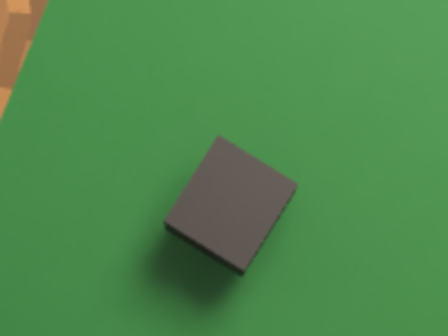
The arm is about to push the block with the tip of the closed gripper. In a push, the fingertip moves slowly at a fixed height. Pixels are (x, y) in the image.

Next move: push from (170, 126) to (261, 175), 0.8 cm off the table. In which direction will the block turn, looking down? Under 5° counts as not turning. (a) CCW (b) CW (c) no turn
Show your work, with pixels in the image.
In the image, it goes mostly right.
The center of mass is at (230, 207).
The push's line passes above the center of mass.
Pushing right, above the center of mass, turns it clockwise.
Answer: b
